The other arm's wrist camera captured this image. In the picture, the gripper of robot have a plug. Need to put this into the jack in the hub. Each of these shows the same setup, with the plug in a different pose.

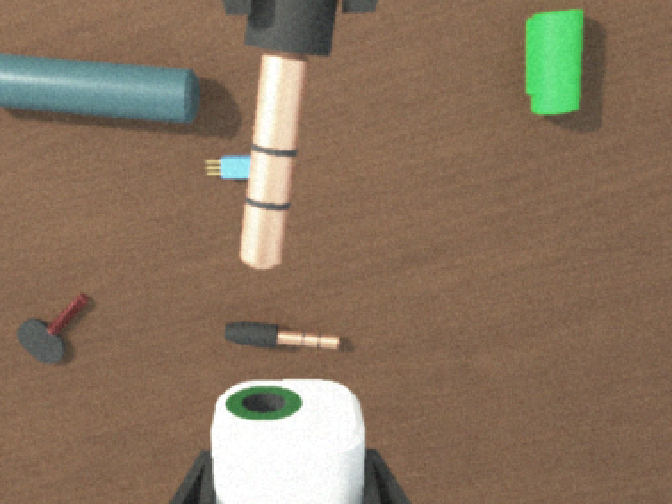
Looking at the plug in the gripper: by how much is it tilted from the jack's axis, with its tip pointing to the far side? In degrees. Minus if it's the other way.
+0.8

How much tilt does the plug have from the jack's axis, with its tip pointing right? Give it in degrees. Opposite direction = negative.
-8.3

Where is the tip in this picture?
[260, 264]

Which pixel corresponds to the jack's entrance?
[264, 402]

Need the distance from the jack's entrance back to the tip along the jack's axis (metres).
0.0222 m

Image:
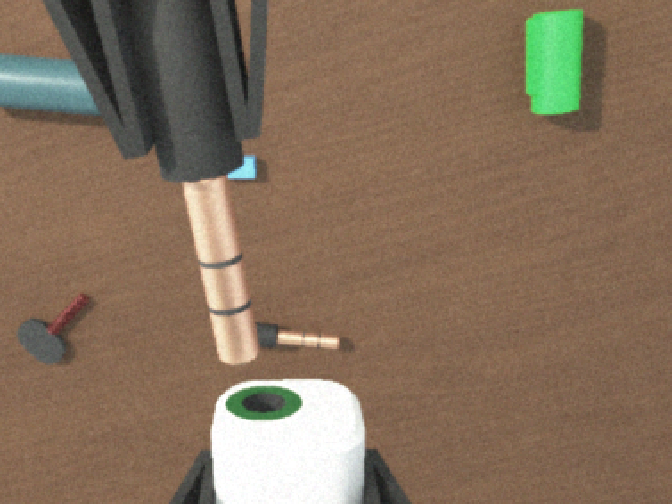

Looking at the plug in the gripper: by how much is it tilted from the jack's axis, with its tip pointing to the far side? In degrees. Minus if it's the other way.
+6.0

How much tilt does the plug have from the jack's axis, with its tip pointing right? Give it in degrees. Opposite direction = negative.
+7.7

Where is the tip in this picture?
[240, 357]

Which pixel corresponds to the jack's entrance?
[264, 402]

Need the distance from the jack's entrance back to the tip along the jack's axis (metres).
0.0076 m

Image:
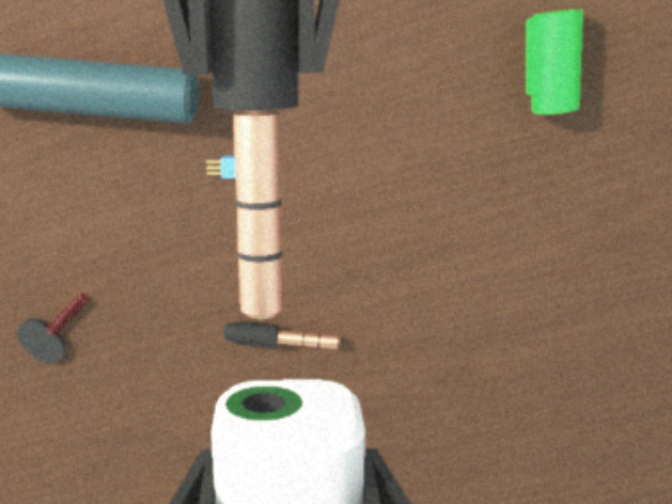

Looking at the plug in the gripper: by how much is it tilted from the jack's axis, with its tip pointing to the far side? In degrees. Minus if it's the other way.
0.0

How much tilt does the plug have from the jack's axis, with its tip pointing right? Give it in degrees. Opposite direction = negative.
0.0

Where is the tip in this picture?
[261, 314]

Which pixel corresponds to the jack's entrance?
[264, 402]

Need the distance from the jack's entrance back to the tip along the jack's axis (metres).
0.0149 m

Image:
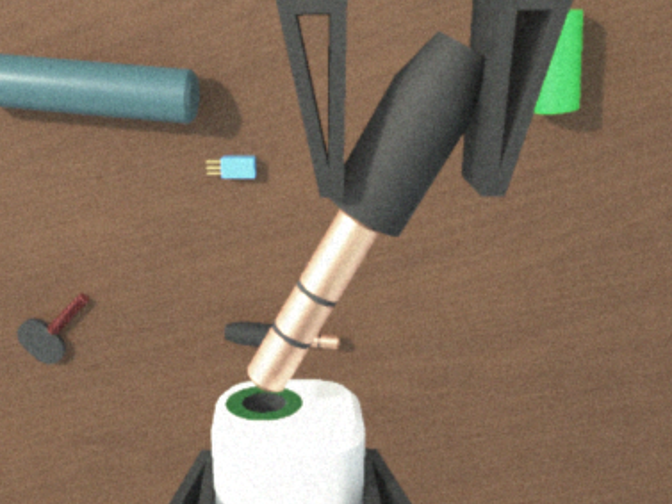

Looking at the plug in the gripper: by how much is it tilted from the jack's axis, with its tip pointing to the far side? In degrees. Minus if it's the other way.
+4.4

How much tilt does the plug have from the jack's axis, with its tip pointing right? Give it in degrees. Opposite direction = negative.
-28.7

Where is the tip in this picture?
[263, 382]

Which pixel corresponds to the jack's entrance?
[264, 402]

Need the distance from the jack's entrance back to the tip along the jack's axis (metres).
0.0045 m

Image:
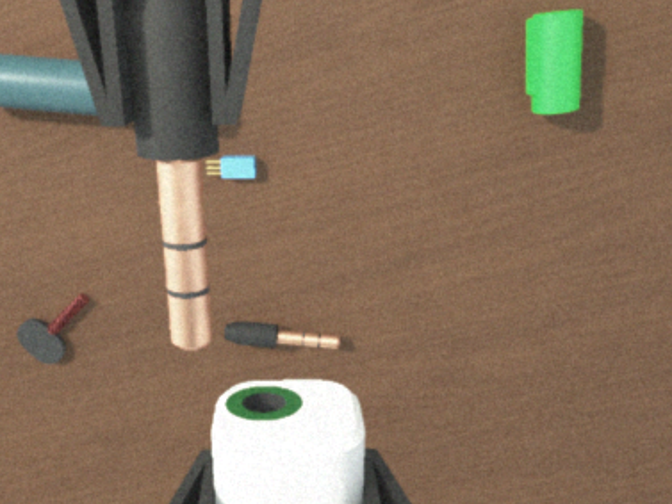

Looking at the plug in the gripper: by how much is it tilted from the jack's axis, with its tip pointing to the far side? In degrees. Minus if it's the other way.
+3.0

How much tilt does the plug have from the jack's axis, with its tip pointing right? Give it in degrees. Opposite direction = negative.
+0.3

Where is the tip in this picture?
[192, 344]

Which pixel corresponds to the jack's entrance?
[264, 402]

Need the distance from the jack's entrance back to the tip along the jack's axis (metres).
0.0088 m
